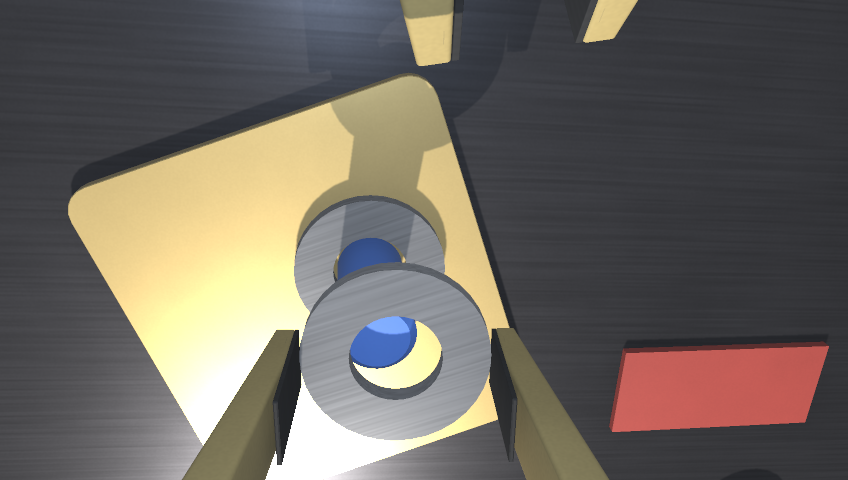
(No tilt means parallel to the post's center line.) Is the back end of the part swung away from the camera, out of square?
No
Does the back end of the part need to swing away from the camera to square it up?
Yes
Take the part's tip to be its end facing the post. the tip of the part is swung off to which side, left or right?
right
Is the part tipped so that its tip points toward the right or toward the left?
Its tip points toward the right.
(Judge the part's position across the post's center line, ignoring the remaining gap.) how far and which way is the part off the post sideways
4.2 mm right
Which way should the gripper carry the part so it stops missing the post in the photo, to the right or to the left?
It should carry it to the left.
